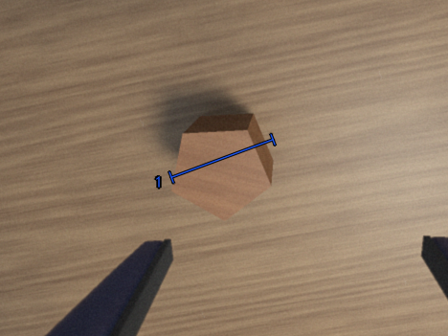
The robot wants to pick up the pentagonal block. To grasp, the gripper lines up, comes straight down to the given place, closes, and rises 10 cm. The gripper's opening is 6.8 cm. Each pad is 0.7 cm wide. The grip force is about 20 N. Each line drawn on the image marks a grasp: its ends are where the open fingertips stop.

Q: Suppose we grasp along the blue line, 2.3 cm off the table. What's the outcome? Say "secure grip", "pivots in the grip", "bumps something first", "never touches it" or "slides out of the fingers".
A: secure grip
